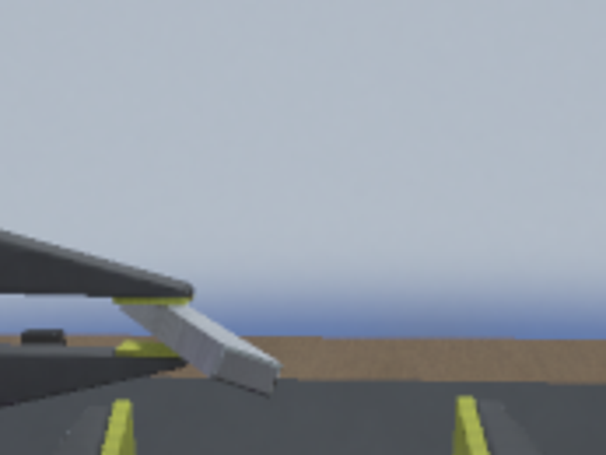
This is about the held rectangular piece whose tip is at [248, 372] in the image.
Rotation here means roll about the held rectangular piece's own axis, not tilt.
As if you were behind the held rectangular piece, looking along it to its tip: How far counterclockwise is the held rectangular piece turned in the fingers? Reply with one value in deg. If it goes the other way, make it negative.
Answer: 24
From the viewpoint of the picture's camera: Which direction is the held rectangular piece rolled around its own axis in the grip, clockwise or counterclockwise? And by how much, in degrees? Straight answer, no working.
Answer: clockwise, 24°
